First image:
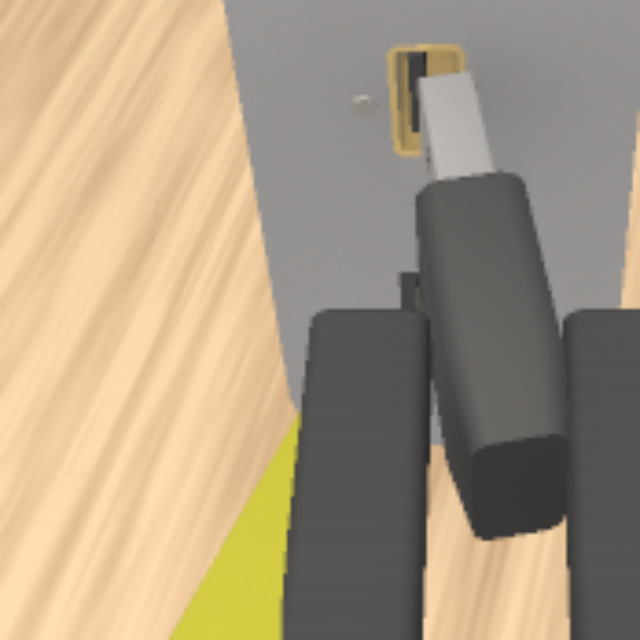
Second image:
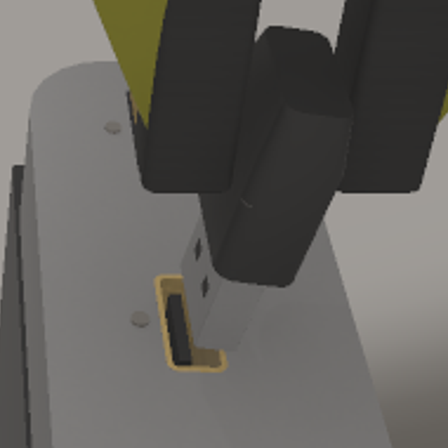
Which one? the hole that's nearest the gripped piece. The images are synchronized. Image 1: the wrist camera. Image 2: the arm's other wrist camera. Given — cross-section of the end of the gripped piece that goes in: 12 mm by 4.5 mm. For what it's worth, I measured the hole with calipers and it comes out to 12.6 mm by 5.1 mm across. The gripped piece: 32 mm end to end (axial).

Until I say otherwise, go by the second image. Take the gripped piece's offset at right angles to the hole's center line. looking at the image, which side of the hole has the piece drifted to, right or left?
right
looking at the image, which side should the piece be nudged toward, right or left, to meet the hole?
left
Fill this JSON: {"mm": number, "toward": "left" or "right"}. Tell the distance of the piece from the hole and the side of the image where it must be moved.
{"mm": 1.4, "toward": "left"}
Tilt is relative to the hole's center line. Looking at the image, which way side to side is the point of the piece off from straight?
Left
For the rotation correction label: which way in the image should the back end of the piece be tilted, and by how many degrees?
Left, 8°
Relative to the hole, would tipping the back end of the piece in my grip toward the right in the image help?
No
